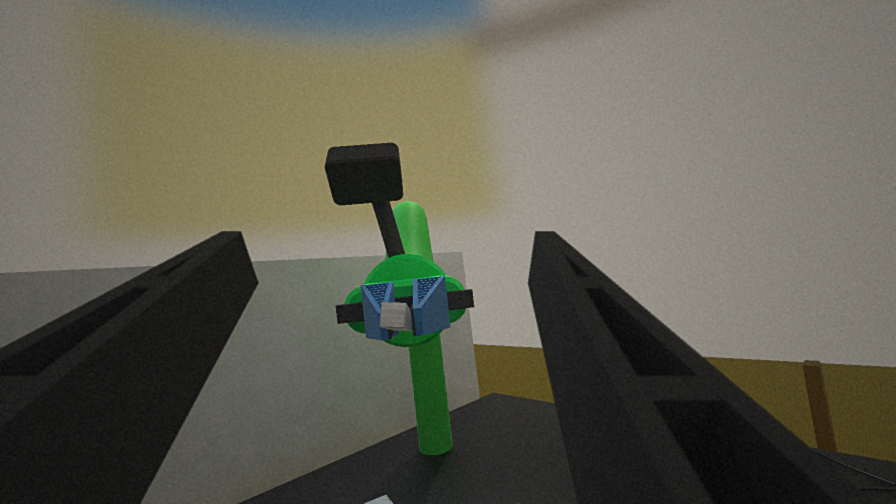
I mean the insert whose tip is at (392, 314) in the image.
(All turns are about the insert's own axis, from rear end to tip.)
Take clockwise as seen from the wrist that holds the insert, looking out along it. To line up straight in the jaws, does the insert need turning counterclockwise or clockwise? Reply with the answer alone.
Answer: clockwise

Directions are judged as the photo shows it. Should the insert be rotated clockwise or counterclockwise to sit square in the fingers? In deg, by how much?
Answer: counterclockwise, 9°
